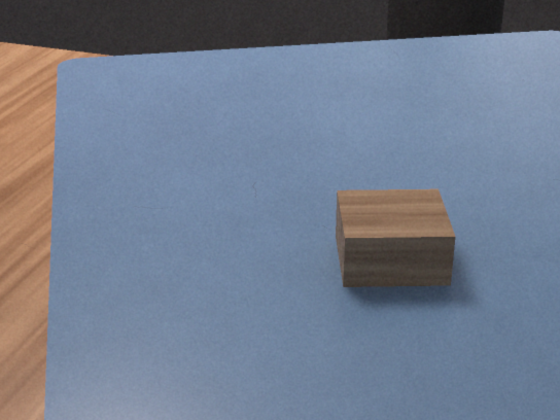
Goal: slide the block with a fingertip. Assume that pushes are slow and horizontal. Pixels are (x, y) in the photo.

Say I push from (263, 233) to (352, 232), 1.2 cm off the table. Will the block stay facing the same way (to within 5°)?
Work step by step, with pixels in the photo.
In the photo, it goes mostly right.
The center of mass is at (392, 236). Projected to the push's height, it's at (392, 230).
The push's line passes through the center of mass.
Pushing right, through the center of mass, slides it with almost no turn.
Answer: Yes
